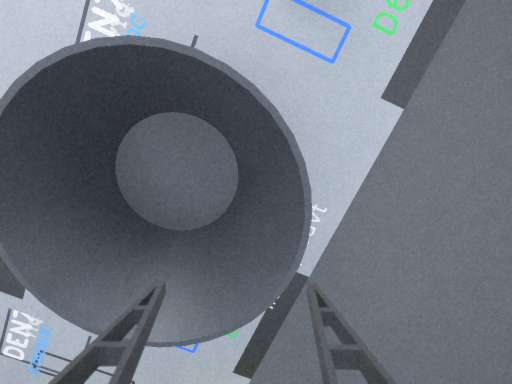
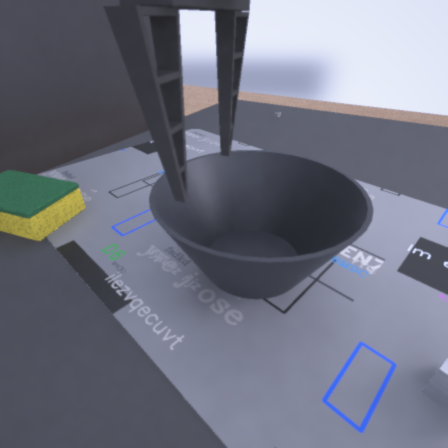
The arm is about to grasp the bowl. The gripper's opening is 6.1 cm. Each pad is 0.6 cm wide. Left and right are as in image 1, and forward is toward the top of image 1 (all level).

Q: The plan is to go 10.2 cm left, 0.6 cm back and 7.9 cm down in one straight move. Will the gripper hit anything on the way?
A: Yes.
